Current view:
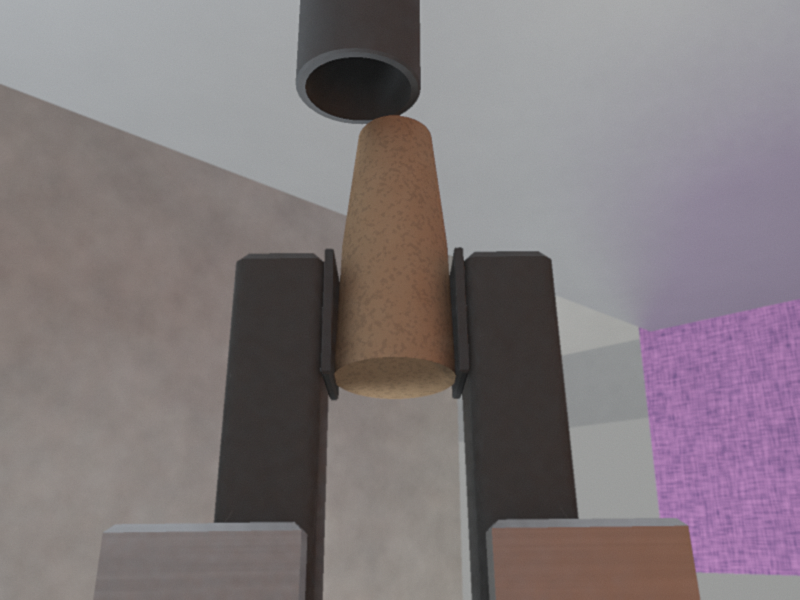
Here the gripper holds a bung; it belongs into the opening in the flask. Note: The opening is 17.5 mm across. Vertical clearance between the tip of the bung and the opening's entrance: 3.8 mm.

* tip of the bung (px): (395, 140)
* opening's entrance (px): (358, 91)
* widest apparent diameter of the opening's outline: 106 px
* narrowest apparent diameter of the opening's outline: 63 px
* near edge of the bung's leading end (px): (396, 115)
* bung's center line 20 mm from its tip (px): (394, 238)
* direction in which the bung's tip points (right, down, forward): [0.00, -0.90, 0.44]
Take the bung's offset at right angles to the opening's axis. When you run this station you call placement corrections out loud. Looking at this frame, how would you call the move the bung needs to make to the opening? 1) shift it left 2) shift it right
1
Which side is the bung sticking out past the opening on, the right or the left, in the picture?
right
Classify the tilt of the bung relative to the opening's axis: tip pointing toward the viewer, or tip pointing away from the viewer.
away
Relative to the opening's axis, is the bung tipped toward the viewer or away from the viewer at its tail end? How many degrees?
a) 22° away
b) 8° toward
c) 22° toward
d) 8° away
b
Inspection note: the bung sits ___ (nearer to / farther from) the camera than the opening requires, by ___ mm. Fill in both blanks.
Farther from, 9 mm
